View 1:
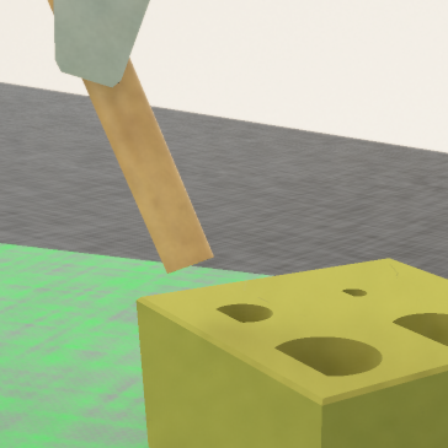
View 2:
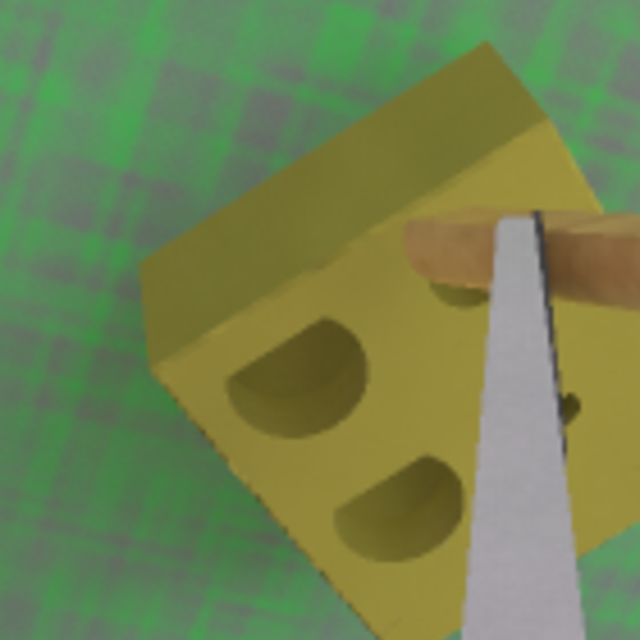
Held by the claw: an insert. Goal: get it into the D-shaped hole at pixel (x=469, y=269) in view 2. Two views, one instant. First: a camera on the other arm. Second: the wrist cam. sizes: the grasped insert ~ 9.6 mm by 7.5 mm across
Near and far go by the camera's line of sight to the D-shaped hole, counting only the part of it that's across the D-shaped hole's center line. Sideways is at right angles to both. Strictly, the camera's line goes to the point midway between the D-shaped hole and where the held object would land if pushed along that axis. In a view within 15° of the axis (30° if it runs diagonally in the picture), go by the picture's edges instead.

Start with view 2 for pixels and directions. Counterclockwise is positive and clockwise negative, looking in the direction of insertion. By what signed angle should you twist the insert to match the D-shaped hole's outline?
+27°
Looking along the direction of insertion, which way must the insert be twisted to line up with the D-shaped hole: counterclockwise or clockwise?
counterclockwise
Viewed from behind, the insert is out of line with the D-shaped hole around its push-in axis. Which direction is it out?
Clockwise
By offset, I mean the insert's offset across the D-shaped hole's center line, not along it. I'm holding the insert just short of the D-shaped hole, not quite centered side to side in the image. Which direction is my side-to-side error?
Leftward.
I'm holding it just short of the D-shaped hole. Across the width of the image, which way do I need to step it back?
To the right.
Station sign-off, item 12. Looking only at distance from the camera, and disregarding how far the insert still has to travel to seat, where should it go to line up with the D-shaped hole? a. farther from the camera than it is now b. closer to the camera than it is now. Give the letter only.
a
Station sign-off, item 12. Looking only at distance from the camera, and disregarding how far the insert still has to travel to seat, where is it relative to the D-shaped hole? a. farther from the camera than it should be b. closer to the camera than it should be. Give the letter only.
b
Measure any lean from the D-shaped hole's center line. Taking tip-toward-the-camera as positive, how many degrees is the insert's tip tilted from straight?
-13 degrees
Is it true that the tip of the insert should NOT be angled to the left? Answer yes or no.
yes
